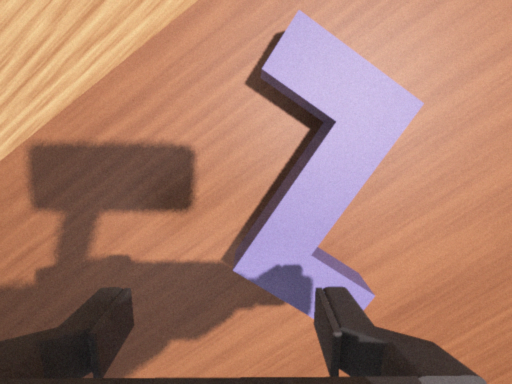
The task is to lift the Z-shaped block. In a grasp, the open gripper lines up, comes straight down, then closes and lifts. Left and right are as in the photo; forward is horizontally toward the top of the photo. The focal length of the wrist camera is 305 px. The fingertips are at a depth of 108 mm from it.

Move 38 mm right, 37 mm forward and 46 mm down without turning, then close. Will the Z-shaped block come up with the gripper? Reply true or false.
true

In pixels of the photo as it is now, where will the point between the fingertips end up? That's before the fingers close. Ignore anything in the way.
(310, 180)
